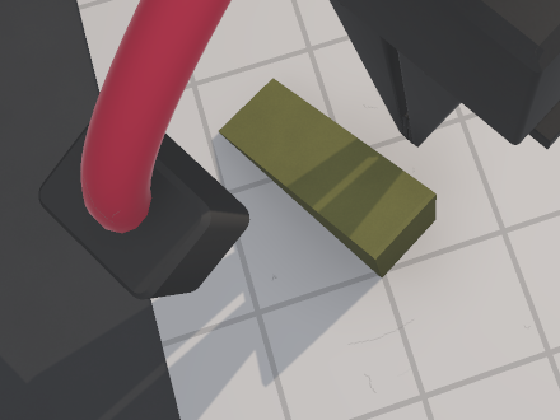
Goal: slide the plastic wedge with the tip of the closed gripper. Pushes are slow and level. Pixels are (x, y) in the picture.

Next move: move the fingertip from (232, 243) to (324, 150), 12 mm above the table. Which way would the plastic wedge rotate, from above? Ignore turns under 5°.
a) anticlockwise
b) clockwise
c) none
b
